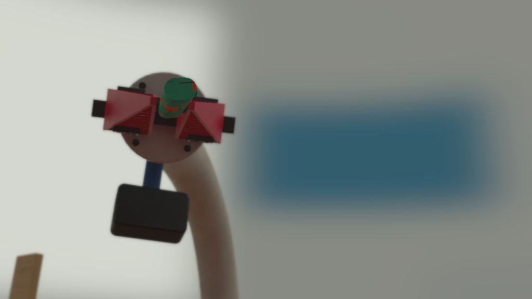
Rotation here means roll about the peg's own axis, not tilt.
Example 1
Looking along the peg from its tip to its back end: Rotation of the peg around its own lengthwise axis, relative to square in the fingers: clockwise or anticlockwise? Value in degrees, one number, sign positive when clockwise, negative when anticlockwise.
-10.8
